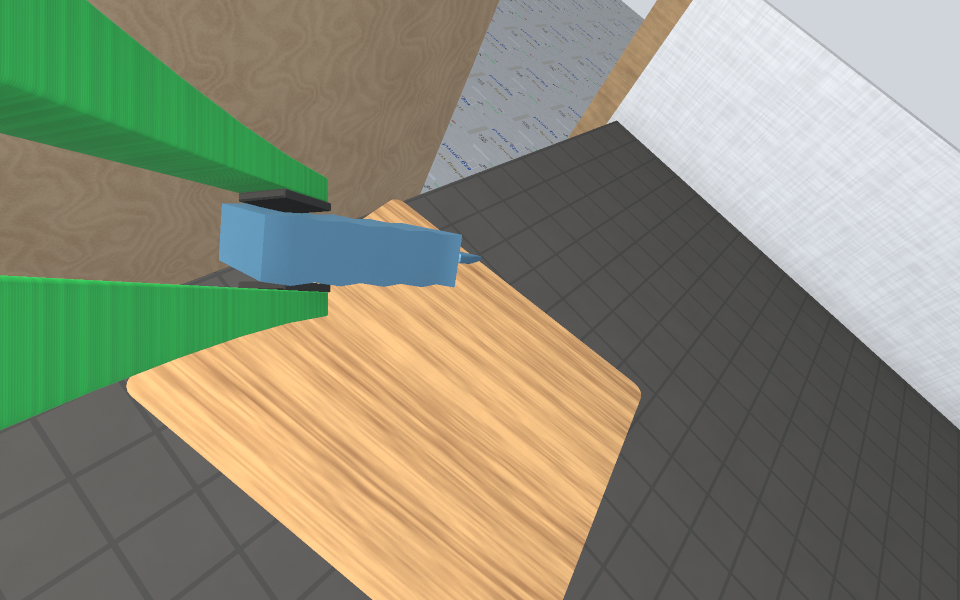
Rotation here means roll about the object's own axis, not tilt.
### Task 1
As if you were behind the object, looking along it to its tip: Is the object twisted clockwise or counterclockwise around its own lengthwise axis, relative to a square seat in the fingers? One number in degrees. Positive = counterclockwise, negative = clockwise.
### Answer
-13.4
